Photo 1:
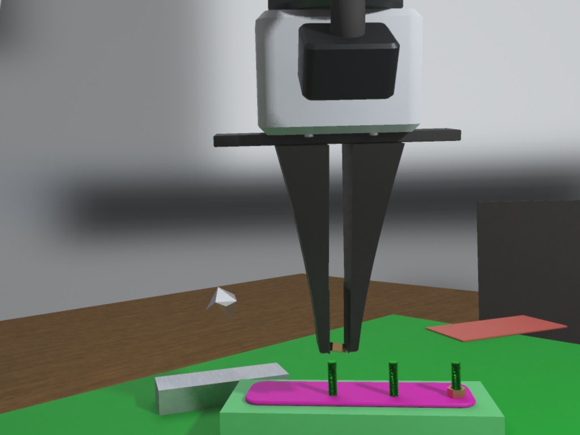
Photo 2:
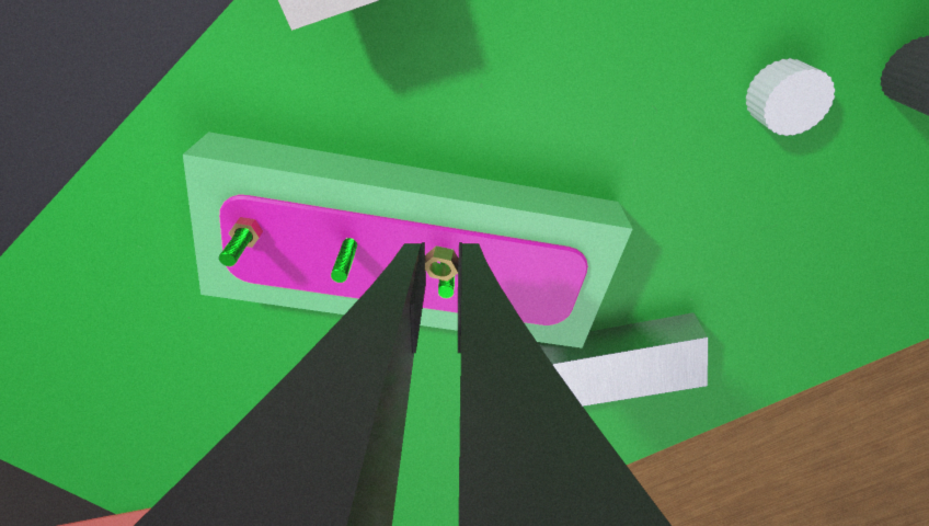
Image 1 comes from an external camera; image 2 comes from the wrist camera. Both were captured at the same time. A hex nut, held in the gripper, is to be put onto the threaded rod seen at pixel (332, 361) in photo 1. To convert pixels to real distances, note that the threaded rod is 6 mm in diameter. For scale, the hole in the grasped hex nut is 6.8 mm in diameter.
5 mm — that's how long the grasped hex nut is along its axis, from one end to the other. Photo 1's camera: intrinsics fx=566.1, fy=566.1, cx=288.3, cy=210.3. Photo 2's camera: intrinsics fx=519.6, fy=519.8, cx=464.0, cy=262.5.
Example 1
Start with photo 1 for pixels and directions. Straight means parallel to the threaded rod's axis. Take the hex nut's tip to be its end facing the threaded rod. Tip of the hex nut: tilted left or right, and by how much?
Left by 7°
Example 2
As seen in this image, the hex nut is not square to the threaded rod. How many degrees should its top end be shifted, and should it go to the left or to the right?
7 degrees, to the left
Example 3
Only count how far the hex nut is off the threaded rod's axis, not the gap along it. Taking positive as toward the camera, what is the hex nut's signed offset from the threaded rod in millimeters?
+23.1 mm
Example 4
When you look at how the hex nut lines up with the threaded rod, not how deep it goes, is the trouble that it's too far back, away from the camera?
No
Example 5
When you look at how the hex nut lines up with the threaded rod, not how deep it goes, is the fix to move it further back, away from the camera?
Yes
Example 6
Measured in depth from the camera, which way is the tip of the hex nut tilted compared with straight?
Toward the camera
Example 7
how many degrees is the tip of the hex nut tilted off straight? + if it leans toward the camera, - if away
+14°
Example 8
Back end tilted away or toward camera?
away
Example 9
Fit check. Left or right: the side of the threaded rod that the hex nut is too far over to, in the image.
Right
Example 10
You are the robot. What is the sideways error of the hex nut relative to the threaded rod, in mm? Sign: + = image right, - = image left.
+3.2 mm
